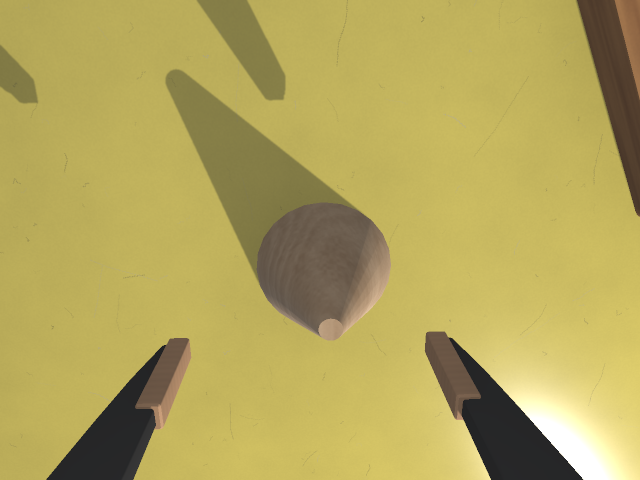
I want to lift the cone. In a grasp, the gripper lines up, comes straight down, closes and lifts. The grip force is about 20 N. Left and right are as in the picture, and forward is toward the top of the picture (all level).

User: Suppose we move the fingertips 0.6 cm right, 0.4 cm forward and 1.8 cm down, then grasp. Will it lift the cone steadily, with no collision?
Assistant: Yes

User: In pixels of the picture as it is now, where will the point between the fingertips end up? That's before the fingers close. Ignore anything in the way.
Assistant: [326, 303]
